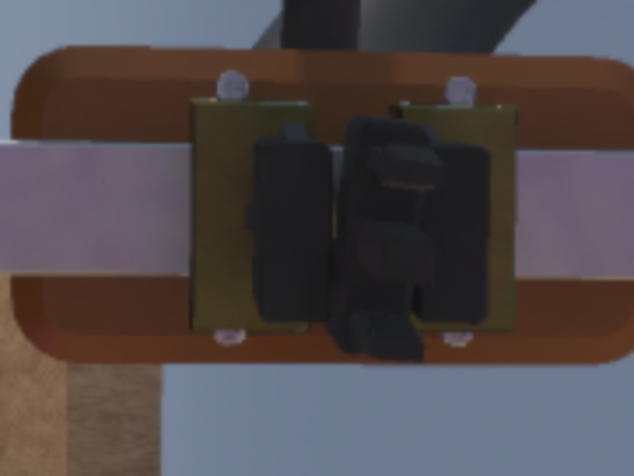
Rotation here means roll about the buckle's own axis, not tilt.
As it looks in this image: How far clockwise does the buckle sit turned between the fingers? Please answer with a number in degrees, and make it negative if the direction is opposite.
+6
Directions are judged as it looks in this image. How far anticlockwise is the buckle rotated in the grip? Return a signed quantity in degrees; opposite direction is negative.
-6
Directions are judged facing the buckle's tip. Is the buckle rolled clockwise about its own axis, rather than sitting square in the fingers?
Yes
